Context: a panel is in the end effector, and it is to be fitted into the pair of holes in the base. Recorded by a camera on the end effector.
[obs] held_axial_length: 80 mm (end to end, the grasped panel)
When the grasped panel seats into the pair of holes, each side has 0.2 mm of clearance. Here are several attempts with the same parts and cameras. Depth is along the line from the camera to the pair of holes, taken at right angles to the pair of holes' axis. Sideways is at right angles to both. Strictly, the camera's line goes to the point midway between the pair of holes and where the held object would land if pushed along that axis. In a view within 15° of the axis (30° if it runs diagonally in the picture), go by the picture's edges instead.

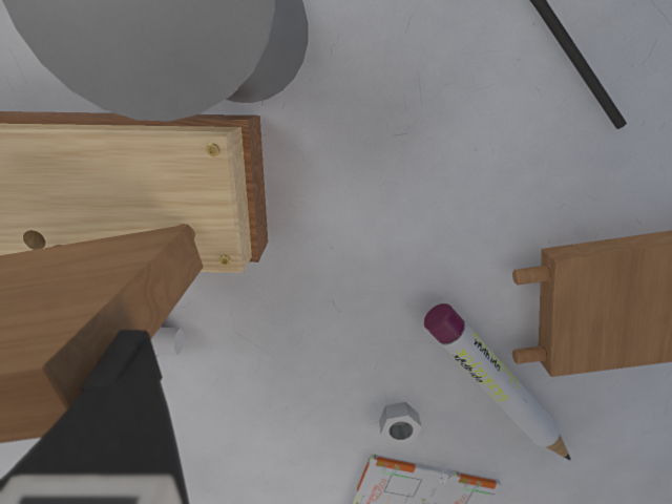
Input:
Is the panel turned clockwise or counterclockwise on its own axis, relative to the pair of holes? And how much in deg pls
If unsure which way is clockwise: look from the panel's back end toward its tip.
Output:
11° counterclockwise

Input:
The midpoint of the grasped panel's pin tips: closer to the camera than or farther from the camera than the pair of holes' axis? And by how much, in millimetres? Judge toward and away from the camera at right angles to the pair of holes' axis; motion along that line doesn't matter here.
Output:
9.1 mm closer
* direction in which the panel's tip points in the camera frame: [-0.01, -0.41, 0.91]

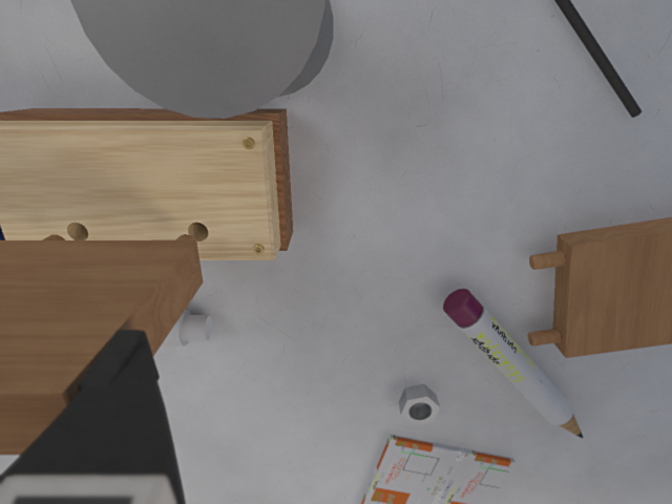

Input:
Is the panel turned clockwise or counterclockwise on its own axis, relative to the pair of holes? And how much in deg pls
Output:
0°

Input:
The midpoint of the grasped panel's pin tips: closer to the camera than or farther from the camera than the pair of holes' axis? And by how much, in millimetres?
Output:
0.0 mm

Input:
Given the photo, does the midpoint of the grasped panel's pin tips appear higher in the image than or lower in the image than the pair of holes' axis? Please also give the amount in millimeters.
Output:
0.0 mm
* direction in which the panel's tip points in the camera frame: [-0.01, -0.41, 0.91]
